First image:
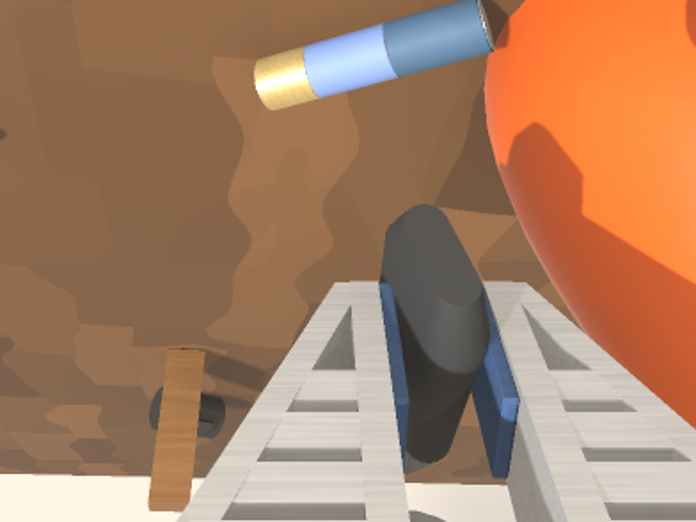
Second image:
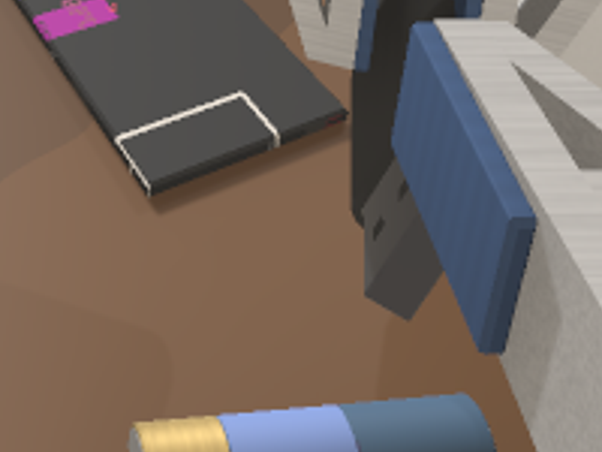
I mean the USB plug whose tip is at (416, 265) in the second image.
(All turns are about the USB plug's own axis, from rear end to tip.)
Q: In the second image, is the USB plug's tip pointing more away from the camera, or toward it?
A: toward
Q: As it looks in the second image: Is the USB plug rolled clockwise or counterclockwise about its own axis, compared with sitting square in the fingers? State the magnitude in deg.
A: clockwise, 18 degrees
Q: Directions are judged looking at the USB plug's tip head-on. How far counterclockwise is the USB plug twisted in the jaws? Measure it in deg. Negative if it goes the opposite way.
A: -18
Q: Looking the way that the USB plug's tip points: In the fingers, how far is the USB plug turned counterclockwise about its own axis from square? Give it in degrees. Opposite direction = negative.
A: 18
